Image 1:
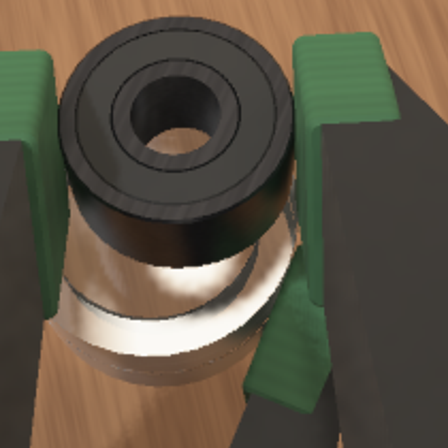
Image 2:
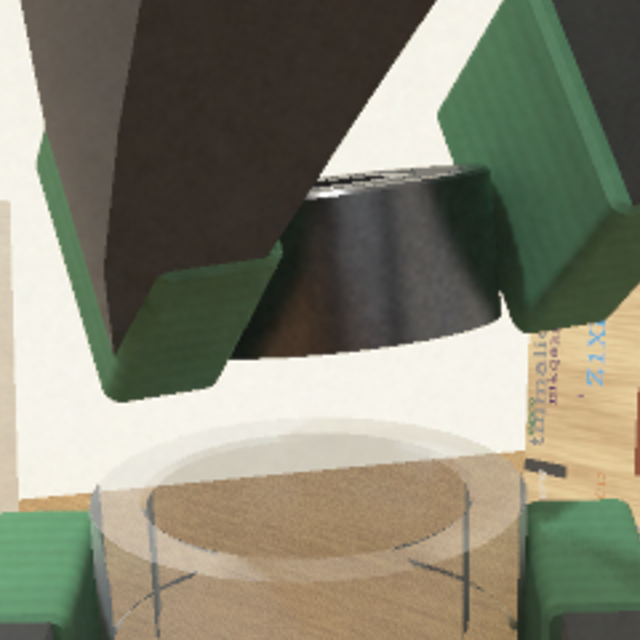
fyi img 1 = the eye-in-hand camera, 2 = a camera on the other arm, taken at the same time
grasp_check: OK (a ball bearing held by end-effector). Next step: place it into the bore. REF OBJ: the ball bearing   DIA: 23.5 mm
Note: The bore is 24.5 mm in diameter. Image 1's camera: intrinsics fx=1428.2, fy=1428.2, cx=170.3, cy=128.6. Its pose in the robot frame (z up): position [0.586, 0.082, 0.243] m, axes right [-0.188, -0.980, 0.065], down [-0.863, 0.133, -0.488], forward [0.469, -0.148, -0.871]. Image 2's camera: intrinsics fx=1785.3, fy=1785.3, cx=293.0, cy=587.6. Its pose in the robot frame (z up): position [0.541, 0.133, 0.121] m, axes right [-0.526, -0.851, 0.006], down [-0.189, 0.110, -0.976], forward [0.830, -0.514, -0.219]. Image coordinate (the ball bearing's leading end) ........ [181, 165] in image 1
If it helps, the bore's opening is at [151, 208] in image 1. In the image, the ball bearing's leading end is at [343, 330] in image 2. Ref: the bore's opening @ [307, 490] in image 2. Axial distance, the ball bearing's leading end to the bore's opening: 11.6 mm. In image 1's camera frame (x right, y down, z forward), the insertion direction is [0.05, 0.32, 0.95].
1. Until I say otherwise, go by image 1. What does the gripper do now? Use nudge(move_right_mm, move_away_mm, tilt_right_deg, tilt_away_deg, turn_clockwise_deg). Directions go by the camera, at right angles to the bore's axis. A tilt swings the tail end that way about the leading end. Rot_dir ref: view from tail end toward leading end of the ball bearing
nudge(-4.1, -0.8, -1, -11, 0)
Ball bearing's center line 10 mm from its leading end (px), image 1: [175, 118]
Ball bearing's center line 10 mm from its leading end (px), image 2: [329, 194]
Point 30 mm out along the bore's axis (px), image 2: [293, 85]
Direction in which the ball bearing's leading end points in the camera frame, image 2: [0.11, 0.96, 0.26]
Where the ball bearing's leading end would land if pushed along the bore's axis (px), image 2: [347, 475]
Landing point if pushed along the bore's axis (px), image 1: [186, 195]
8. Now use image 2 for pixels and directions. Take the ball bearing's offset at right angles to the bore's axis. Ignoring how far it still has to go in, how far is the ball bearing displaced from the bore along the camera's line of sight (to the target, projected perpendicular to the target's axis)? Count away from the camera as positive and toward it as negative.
+2.8 mm
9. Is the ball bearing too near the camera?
No
